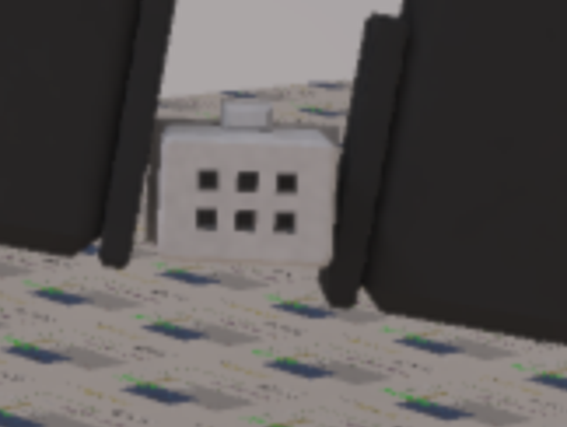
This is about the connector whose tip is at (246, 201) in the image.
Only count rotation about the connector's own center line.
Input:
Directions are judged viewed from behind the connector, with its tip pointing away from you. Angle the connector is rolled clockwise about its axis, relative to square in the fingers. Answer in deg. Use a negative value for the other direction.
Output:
8

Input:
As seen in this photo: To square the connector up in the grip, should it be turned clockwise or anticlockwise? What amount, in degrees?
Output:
Clockwise, 8°

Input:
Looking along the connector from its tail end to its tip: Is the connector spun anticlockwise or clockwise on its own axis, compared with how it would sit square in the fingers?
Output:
Clockwise
